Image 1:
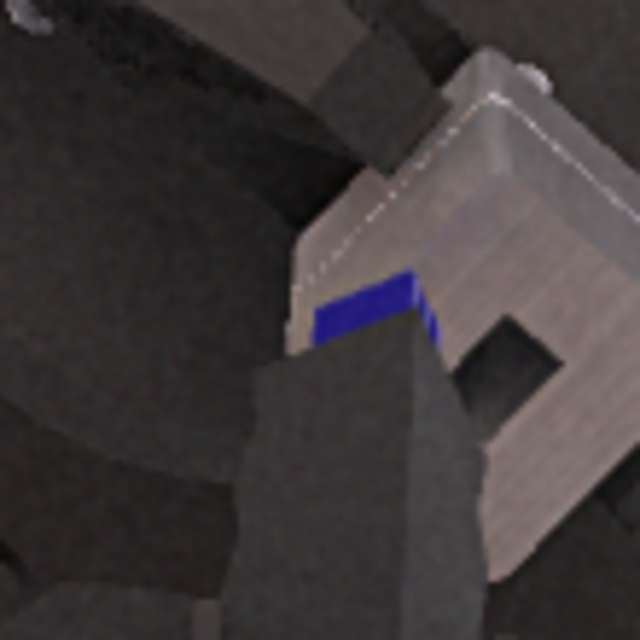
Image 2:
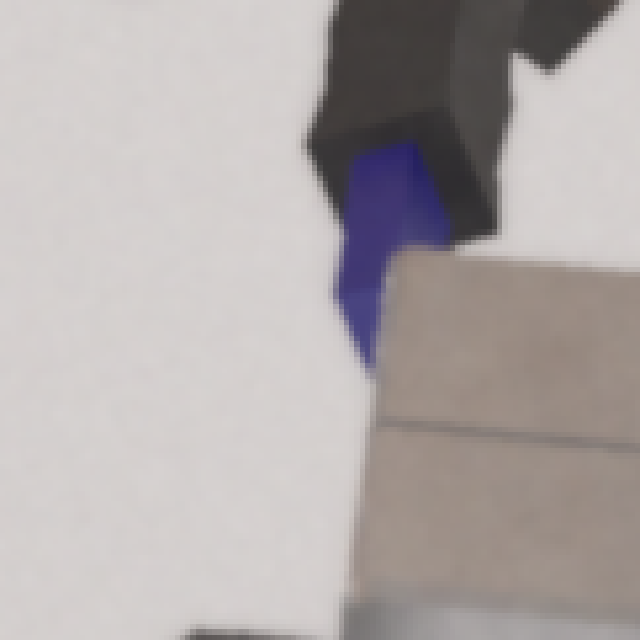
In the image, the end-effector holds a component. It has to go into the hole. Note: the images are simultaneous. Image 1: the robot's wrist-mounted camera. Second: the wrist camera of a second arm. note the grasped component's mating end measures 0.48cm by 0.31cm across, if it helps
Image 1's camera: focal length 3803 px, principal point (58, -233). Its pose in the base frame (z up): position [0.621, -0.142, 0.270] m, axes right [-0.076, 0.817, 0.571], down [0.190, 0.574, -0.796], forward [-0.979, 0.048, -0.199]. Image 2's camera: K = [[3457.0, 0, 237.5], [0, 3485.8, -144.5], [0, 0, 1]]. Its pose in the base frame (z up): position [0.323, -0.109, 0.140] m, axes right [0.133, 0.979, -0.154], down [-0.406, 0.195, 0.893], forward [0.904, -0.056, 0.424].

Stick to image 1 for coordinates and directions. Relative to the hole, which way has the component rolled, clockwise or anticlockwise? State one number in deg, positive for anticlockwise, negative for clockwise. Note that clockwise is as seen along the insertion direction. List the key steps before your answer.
Across its leading end, its midline runs from (329, 335) to (426, 296)
Matched to the hole, that would run from (341, 352) to (413, 279)
So it's rolled about 24° clockwise
Answer: -24
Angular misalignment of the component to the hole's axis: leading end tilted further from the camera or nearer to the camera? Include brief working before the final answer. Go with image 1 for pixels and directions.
If it were straight, the component would be seen about 18° from end-on
It's seen about 20° from end-on
Its back end leans 20 - 18 = 2° further from the camera, so its leading end points nearer to the camera
Answer: Nearer
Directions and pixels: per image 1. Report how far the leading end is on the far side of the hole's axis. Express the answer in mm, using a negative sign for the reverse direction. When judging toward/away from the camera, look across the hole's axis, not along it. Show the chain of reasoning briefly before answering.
Image 1: leading end at (377, 316), hole at (496, 379)
Image 2: leading end at (380, 333), hole at (540, 421)
Let g be the gap along the axis, d the offset away from image 1's camera, and s the offset to the right in image 1
s ≈ -5.4 mm
In image 1 it looks -3.2 mm out along the axis: 0.33 g + 0.94 d + 0.04 s = -3.2
In image 2 it looks 3.3 mm out along the axis: 0.54 g + 0.58 d - 0.6 s = 3.3
Solving: g = 5.7 mm, d = -5.2 mm
Answer: -5.2
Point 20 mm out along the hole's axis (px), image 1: (509, 536)
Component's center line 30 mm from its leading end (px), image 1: (358, 587)
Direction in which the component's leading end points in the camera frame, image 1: [0.11, -0.20, 0.97]
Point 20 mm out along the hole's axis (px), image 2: (555, 192)
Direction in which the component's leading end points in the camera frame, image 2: [-0.12, 0.44, -0.89]
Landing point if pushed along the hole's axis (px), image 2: (370, 399)
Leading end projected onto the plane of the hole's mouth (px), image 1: (377, 279)
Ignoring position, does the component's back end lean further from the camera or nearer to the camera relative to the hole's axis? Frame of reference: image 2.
Nearer
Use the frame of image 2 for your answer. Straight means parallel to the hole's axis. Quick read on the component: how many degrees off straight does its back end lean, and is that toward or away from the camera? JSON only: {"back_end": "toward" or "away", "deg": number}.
{"back_end": "toward", "deg": 2}
